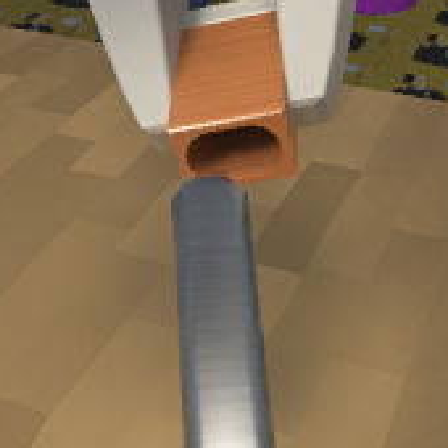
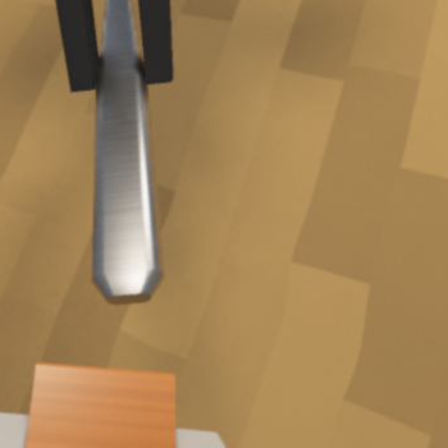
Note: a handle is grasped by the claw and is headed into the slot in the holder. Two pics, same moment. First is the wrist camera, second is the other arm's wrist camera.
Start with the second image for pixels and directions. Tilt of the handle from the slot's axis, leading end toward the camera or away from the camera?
Toward
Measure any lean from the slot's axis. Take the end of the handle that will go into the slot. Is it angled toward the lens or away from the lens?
Toward the lens
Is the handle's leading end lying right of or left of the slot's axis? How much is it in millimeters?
3 mm right
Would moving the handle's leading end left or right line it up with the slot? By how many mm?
3 mm left
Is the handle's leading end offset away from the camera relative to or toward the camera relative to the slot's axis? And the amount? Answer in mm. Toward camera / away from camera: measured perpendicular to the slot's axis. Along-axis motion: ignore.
4 mm toward
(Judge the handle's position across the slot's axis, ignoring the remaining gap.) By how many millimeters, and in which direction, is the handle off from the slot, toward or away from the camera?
4 mm toward the camera
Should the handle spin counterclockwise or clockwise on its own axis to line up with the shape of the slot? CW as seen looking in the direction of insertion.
Counterclockwise
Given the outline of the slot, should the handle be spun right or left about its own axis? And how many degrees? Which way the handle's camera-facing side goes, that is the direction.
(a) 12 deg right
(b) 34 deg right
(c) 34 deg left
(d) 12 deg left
a
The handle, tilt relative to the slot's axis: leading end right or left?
Right
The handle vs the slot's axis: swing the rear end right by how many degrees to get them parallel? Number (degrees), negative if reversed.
+4
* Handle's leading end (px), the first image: [208, 183]
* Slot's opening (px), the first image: [234, 154]
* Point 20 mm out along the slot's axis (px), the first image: [229, 226]
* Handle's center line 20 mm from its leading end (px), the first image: [215, 276]
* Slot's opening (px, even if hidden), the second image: [105, 373]
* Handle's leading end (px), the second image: [128, 299]
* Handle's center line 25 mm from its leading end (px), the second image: [124, 189]
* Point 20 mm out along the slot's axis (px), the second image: [112, 263]
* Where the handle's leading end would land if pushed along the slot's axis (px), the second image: [125, 372]
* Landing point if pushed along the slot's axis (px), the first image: [212, 141]
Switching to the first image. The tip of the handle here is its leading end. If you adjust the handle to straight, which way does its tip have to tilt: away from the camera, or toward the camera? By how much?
Away from the camera, 9 degrees
